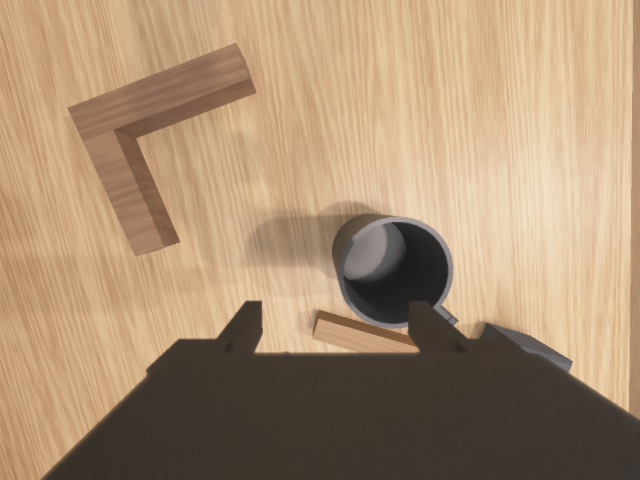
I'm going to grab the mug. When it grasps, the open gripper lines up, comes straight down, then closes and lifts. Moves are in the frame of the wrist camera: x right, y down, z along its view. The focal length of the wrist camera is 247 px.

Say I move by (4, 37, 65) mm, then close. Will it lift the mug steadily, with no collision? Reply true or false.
false

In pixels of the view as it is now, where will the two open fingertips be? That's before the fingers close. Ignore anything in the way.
(286, 338) and (383, 338)

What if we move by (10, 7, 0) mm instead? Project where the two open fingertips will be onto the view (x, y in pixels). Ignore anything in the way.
(281, 329) and (426, 329)

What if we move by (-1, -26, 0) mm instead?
(261, 267) and (406, 267)

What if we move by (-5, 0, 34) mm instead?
(266, 300) and (381, 300)

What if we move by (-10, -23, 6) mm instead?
(246, 270) and (385, 270)
